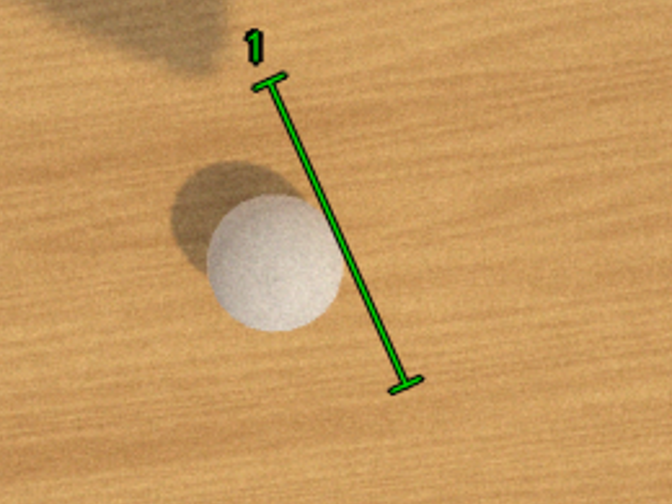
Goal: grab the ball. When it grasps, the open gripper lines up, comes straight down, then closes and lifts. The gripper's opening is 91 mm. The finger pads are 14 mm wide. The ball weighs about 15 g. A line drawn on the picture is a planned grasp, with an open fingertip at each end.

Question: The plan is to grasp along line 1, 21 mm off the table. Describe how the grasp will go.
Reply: A finger catches its edge, and pushes it aside.
